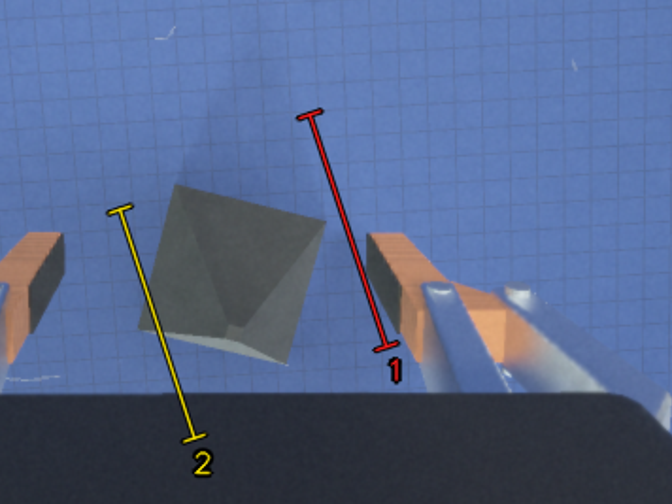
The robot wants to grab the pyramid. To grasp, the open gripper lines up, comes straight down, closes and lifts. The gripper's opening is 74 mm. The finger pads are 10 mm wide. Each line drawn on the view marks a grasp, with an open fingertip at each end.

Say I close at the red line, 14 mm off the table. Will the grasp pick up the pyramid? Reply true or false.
false
